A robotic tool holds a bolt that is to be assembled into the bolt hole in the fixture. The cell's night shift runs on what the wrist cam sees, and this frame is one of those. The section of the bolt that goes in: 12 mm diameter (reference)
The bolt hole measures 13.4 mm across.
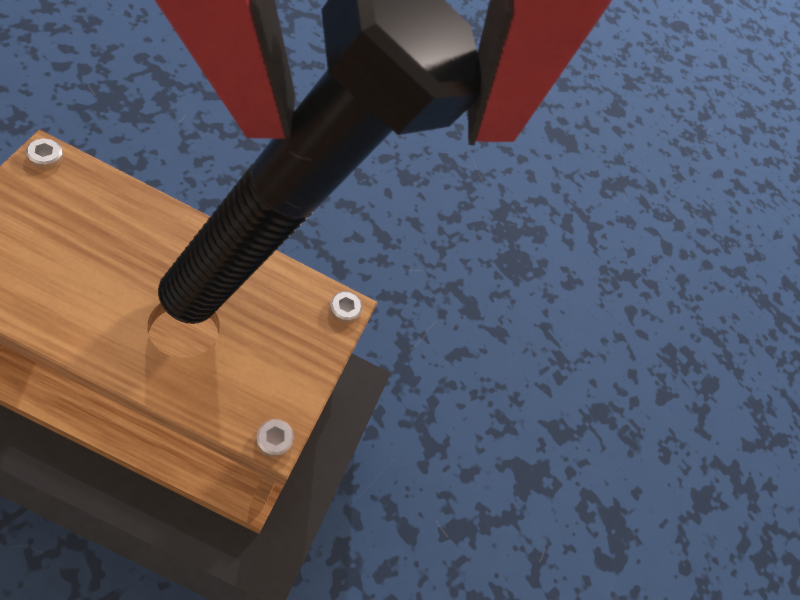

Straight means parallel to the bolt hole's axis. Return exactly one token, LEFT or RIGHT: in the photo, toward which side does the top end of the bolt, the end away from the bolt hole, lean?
RIGHT

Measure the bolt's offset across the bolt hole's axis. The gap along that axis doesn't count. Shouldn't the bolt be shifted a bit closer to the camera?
Yes

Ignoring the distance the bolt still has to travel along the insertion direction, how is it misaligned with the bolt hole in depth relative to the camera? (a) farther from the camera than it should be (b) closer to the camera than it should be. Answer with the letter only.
a
